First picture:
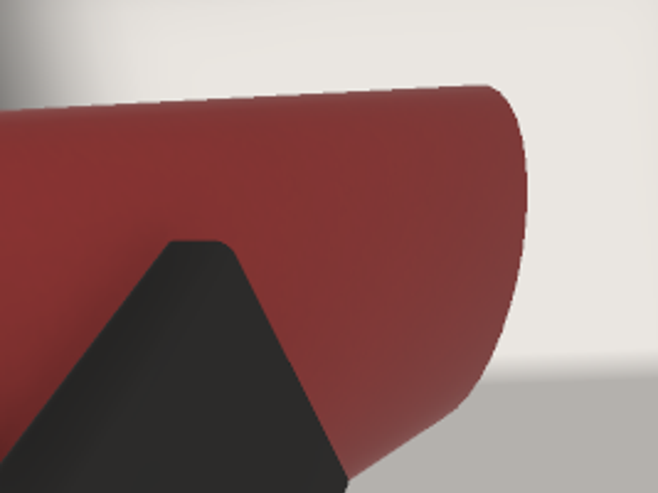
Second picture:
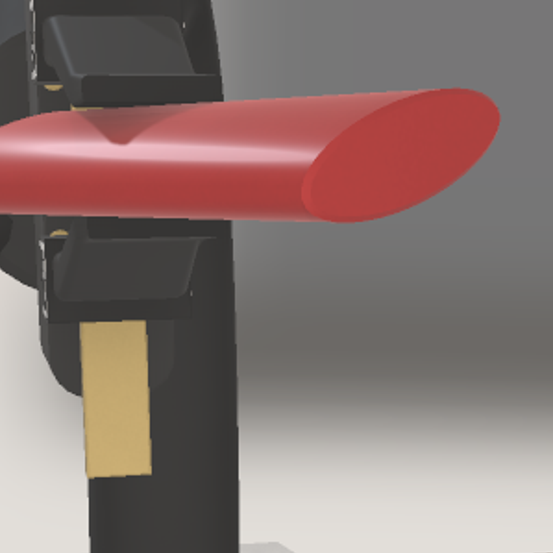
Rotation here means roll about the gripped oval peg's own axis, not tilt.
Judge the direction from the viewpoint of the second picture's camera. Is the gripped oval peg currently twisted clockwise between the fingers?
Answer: No
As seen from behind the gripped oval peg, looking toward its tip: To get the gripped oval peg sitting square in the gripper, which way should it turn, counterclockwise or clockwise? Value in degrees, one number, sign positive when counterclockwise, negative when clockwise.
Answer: +17
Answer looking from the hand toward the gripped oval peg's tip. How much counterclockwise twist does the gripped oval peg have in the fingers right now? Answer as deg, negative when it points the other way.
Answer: -17
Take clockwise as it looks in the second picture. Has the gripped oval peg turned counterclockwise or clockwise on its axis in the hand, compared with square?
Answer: Counterclockwise
